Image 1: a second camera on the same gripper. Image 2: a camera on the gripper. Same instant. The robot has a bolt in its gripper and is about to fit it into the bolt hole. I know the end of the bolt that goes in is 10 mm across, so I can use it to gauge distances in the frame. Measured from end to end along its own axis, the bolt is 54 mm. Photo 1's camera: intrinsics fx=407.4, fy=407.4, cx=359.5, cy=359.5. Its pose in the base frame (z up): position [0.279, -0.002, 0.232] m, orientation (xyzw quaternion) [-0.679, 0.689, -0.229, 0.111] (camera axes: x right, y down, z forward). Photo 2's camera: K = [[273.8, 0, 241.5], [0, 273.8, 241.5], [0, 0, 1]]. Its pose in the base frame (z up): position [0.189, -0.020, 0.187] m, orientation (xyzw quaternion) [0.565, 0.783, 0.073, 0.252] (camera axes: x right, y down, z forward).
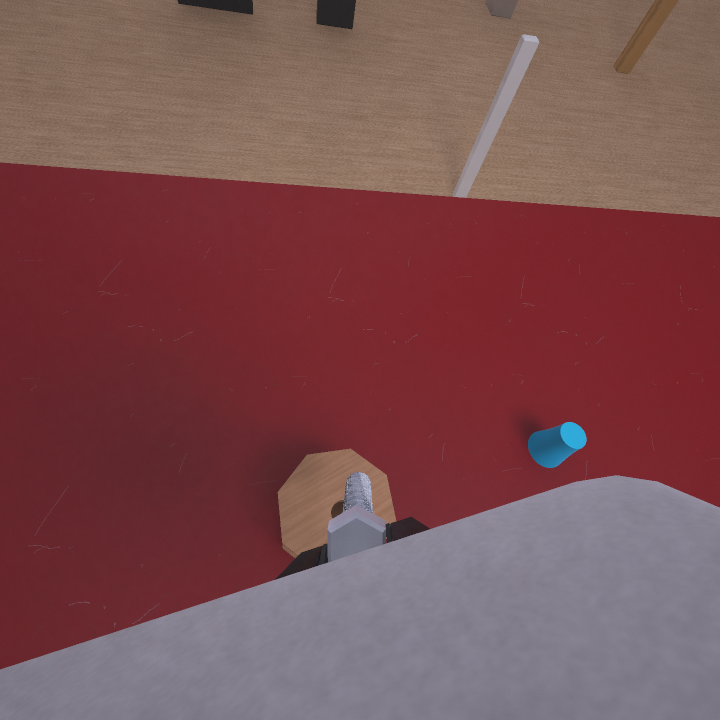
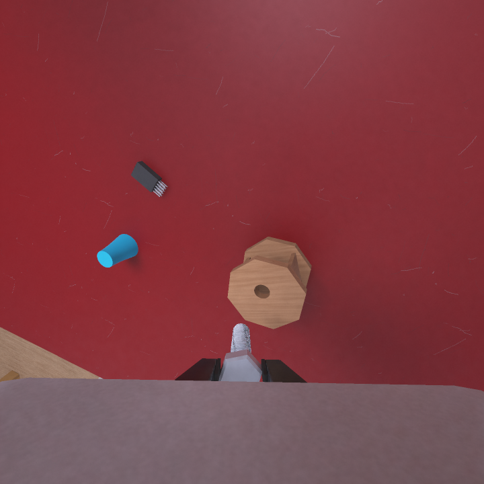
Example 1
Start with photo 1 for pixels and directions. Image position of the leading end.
(358, 483)
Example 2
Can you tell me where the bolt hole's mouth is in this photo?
(343, 512)
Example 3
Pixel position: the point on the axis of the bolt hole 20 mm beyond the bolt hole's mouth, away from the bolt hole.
(348, 505)
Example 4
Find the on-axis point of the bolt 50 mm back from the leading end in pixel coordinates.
(357, 540)
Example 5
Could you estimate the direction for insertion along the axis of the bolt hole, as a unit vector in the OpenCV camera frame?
[-0.16, 0.47, 0.87]
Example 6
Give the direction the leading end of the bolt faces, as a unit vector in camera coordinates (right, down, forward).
[0.00, -0.01, 1.00]
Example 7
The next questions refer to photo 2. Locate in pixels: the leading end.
(241, 331)
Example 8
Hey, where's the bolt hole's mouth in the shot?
(262, 291)
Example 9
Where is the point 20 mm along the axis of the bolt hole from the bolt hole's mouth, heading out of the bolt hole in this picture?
(254, 309)
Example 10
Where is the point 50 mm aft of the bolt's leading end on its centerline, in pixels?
(240, 372)
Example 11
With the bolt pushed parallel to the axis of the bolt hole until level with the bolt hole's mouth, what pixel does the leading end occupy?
(257, 297)
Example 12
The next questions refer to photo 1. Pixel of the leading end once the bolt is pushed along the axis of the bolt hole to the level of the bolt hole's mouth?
(346, 498)
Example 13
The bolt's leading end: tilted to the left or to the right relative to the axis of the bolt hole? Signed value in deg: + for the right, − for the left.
8
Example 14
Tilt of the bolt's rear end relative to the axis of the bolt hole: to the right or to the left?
Left
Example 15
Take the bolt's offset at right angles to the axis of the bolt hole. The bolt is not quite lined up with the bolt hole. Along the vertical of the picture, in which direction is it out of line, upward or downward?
Upward
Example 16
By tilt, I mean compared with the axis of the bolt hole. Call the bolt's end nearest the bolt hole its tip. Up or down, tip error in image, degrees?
Up 29°
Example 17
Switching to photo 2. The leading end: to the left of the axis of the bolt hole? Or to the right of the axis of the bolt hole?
Left
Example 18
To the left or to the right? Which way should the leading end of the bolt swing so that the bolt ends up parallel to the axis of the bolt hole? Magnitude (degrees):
Right, 8 degrees
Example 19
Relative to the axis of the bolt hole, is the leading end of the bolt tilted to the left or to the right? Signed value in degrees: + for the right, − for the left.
-8
